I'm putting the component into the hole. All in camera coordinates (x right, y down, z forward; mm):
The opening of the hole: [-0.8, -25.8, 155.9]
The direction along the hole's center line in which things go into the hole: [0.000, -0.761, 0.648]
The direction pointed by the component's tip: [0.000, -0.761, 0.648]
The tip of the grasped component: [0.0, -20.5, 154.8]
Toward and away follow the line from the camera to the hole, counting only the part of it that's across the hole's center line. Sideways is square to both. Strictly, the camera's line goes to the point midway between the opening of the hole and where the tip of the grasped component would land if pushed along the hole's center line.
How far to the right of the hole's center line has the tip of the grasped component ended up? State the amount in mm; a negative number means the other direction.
1
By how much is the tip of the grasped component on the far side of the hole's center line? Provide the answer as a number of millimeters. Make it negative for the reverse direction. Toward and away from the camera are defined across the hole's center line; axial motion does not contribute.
3
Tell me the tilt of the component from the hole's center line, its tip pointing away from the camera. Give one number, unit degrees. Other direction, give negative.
0
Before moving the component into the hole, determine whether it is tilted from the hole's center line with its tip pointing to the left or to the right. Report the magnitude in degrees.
0°
